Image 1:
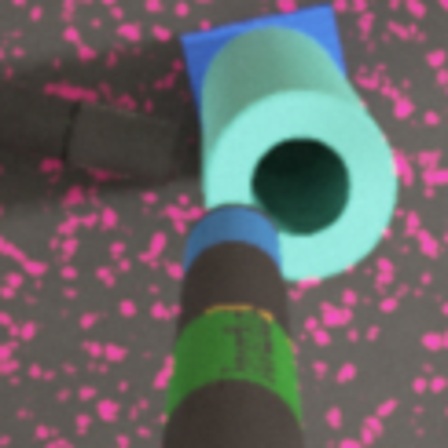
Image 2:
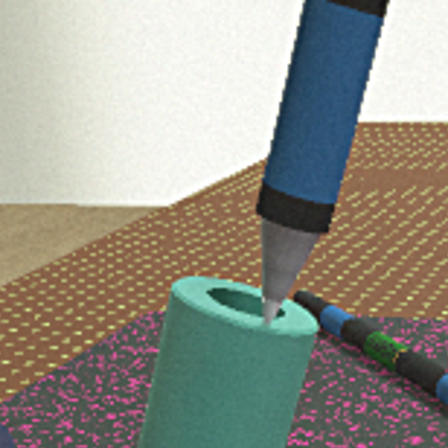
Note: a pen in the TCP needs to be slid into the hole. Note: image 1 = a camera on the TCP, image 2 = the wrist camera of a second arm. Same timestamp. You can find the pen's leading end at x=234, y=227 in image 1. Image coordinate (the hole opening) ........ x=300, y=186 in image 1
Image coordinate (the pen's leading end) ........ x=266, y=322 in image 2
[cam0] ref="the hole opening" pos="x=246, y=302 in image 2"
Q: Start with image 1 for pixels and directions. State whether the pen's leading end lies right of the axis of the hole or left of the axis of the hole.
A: left
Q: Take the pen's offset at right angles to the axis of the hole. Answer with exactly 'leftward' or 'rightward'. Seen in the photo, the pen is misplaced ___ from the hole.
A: leftward
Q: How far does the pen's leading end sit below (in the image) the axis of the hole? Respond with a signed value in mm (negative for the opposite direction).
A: 3.8
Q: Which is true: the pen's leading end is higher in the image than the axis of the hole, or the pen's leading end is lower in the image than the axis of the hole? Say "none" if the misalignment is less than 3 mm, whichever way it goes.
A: lower
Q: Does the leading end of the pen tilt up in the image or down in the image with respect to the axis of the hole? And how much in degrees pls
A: 0 degrees
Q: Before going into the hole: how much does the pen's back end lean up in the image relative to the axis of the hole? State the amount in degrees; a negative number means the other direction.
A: 0
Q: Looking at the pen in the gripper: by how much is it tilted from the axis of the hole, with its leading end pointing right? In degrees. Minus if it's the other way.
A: 1
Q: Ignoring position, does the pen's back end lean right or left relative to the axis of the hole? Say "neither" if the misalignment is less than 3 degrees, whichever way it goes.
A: neither
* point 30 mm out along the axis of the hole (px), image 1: x=317, y=241
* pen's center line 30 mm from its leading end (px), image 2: x=340, y=25
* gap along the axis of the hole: 0.2 mm
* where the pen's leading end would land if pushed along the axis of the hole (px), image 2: x=266, y=324
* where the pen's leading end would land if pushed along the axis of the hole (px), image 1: x=233, y=227
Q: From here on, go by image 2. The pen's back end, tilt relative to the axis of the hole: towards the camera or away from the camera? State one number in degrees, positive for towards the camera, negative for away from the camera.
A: 1
